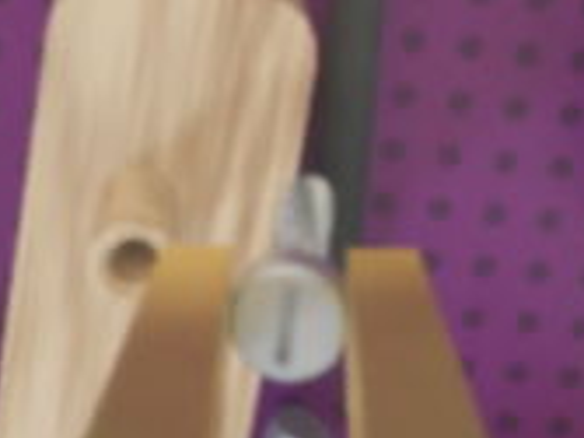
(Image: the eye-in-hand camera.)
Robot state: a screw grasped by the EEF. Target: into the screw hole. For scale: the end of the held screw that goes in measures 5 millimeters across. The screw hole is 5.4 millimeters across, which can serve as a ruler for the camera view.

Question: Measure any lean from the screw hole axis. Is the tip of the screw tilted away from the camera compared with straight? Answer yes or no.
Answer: yes

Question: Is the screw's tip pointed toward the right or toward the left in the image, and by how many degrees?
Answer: Toward the right, 9°

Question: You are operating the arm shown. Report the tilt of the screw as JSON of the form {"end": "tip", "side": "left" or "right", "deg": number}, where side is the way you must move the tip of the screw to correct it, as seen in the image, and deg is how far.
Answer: {"end": "tip", "side": "left", "deg": 9}

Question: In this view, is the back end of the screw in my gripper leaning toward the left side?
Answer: Yes

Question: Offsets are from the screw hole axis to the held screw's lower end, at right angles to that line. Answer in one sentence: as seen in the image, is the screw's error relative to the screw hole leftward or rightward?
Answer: Its error is rightward.

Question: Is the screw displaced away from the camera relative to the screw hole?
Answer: No
